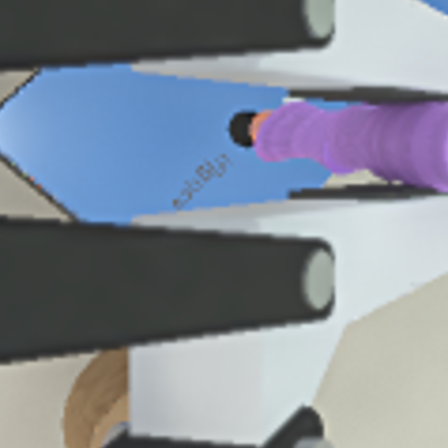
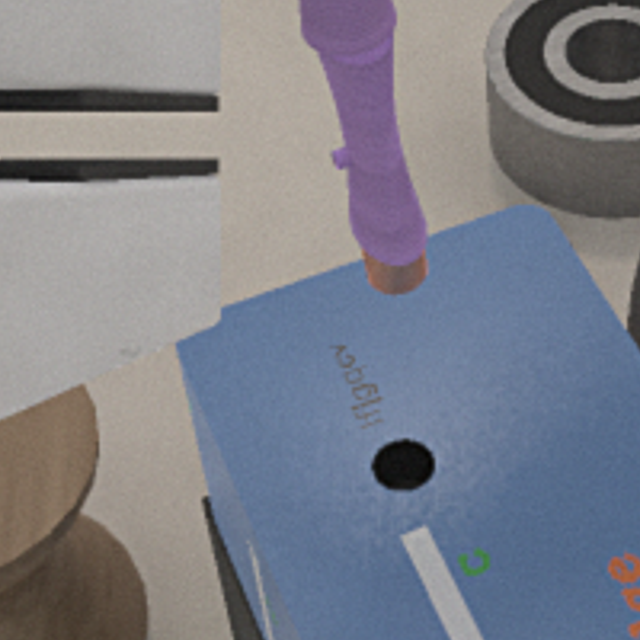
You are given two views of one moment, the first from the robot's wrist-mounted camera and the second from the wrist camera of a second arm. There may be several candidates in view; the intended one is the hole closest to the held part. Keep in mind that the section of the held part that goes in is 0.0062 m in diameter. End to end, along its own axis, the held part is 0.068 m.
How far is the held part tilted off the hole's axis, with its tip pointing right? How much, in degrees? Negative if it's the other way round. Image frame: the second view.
4
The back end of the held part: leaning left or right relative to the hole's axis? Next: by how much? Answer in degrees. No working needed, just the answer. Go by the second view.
4° left
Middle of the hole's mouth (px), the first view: [247, 129]
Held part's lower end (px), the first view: [269, 129]
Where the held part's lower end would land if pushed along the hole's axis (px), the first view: [227, 131]
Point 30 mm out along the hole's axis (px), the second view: [385, 286]
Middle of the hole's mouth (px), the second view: [403, 465]
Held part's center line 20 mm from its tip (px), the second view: [371, 138]
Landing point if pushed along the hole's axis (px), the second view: [413, 438]
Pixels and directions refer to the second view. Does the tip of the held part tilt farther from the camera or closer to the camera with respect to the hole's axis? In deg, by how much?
2° farther
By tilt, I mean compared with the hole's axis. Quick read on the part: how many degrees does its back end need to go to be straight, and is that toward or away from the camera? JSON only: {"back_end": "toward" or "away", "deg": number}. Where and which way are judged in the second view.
{"back_end": "away", "deg": 2}
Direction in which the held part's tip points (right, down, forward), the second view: [0.11, 0.68, 0.72]
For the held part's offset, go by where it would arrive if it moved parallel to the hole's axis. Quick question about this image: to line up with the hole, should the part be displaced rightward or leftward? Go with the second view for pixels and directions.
It should be displaced leftward.
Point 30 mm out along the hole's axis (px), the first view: [295, 127]
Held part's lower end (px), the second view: [397, 272]
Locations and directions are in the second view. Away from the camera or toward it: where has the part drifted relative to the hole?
Away from it
